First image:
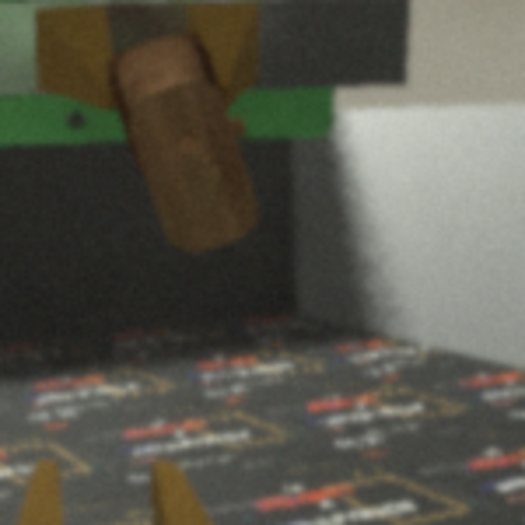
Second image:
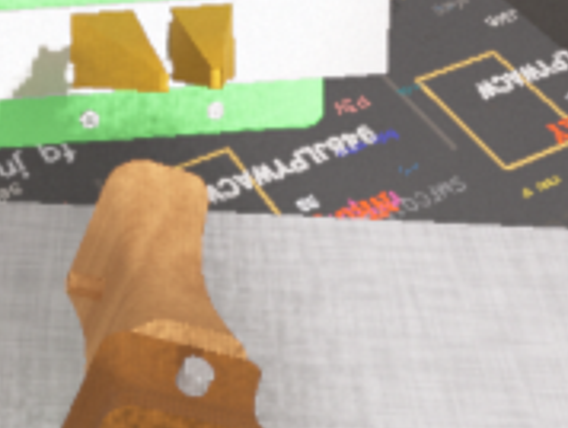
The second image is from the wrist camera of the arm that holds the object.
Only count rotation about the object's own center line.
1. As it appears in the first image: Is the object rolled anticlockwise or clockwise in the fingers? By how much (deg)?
Anticlockwise, 17°

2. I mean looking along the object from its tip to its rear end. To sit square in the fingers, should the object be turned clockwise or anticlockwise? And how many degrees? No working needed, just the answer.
Clockwise, 17°
